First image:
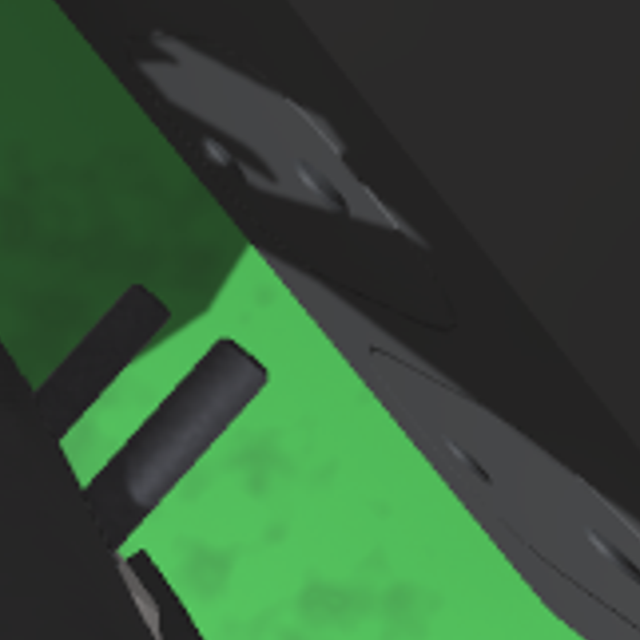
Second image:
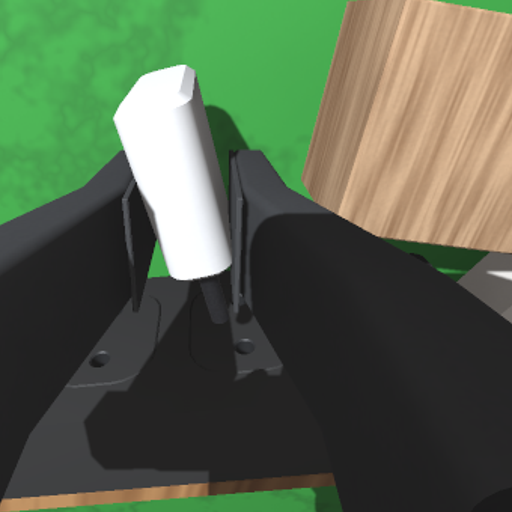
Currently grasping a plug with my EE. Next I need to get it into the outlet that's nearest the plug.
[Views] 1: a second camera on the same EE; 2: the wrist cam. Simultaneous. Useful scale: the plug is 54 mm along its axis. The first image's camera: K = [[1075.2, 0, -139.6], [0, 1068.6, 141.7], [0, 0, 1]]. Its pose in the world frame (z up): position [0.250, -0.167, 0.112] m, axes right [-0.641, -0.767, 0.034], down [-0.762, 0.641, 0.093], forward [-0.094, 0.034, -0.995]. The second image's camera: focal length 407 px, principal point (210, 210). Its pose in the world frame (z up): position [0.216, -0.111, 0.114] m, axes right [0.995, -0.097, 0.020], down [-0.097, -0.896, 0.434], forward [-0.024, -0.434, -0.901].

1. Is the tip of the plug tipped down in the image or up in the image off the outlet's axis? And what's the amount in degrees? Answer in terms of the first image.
up, 9°
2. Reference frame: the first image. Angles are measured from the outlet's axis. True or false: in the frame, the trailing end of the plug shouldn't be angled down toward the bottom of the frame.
True
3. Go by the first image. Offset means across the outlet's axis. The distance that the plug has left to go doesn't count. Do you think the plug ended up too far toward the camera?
Yes
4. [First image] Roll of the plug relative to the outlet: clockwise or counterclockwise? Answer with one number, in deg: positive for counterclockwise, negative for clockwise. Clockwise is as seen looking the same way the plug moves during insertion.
-1
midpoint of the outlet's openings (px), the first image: (267, 170)
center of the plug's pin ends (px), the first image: (196, 322)
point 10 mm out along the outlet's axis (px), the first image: (172, 248)
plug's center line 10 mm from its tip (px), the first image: (112, 415)
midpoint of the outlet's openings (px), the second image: (241, 321)
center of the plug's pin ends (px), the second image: (219, 292)
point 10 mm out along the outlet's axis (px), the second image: (238, 292)
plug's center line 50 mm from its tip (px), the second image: (163, 103)
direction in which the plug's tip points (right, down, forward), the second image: [0.24, 0.85, 0.47]
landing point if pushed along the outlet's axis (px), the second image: (223, 330)
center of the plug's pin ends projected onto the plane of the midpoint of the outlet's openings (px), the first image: (319, 222)
